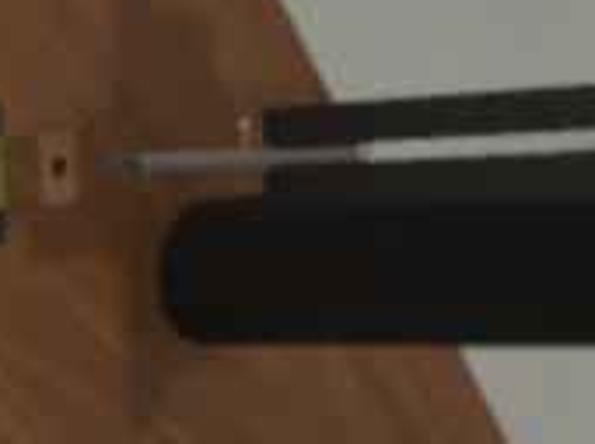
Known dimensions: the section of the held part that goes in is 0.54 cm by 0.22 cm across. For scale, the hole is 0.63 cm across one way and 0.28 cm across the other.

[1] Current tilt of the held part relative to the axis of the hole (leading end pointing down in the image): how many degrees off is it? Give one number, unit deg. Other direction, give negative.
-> 0
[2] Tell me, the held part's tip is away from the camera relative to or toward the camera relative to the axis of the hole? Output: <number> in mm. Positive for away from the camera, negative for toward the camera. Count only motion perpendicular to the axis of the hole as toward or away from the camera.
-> 0.0
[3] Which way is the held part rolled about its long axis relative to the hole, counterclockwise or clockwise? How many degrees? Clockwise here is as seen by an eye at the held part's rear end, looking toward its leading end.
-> Can't tell exactly from this view: probably between 25° clockwise and 21° counterclockwise. A closer look or another angle would help.
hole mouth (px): [59, 168]
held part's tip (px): [112, 165]
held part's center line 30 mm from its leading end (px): [317, 154]
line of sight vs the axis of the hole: 69°
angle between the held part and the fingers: 0°
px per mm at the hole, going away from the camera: 2.3
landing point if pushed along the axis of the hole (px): [59, 168]
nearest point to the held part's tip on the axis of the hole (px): [112, 165]
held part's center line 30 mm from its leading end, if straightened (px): [317, 154]
